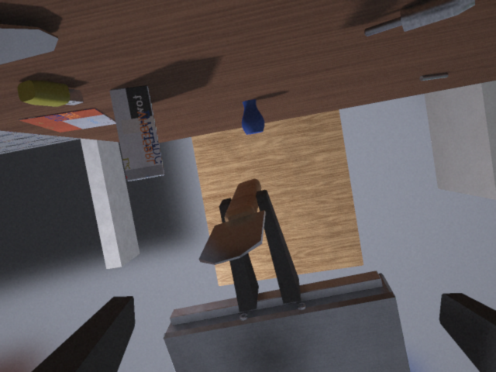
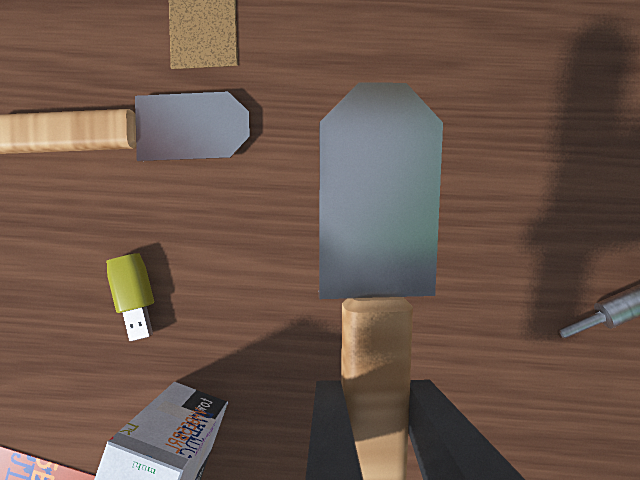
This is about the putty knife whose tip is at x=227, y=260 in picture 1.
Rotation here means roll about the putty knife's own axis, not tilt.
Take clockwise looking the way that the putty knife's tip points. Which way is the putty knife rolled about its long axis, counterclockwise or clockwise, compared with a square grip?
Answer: Clockwise
